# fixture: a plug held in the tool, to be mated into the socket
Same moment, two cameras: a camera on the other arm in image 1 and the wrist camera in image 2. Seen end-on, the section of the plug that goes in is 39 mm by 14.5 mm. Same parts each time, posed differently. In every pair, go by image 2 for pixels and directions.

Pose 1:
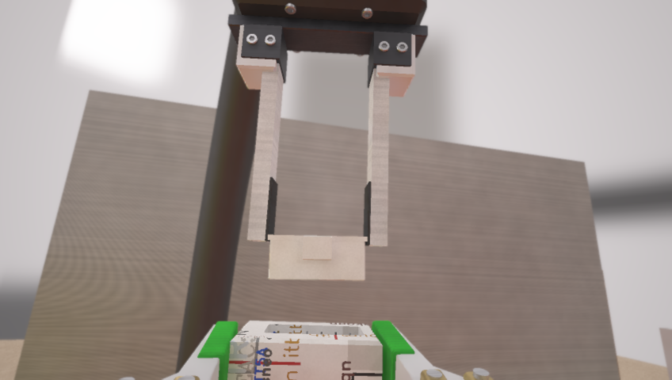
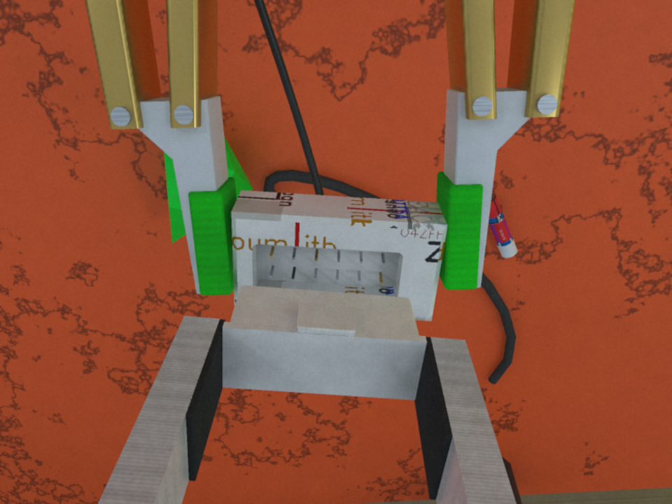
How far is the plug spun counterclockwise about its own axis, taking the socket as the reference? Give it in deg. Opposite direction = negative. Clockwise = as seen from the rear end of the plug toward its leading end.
-2
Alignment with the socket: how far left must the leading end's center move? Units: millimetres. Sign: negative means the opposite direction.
0.0
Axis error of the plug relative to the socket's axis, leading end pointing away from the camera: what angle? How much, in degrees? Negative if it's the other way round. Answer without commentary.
+2

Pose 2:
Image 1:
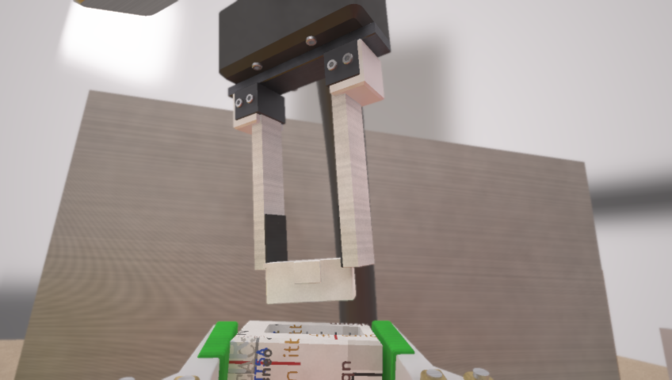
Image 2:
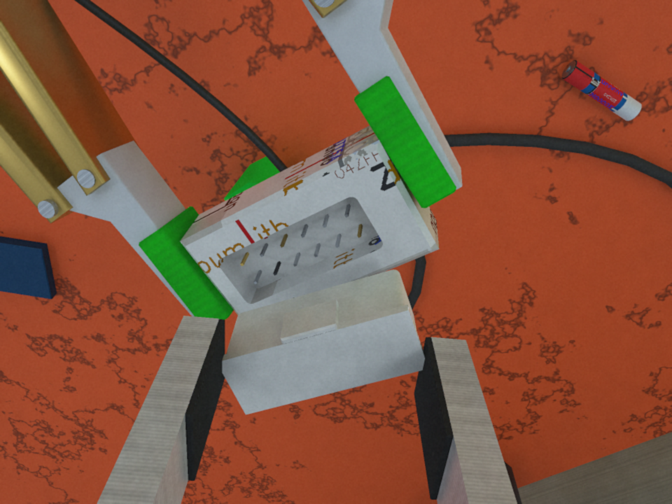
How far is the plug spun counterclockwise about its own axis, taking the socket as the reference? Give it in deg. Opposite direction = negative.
-11
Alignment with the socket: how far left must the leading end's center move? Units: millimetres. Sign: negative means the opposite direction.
+10.1
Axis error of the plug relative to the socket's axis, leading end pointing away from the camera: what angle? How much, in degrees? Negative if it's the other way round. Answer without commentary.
+4

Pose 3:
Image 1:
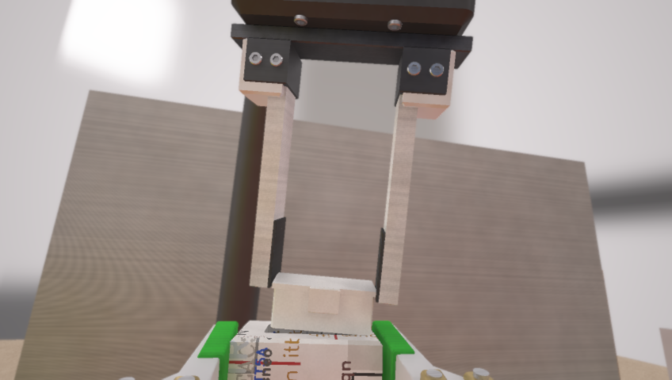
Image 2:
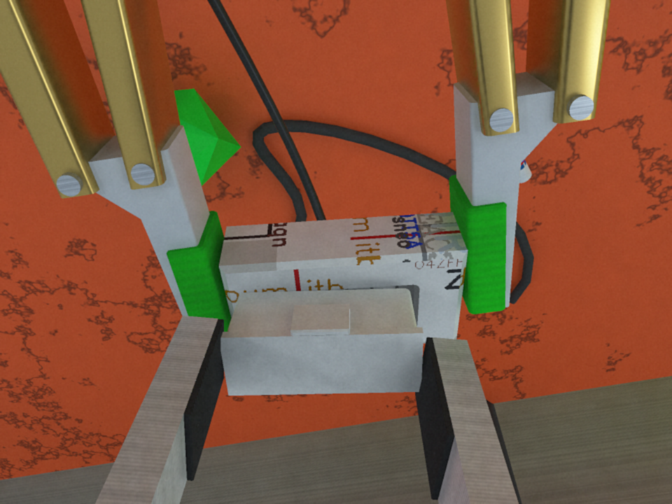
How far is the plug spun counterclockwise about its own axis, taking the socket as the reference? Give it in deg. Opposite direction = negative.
-1
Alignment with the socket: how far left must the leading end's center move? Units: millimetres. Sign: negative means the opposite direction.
-2.5
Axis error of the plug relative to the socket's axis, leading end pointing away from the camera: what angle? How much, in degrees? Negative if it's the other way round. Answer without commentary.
+11
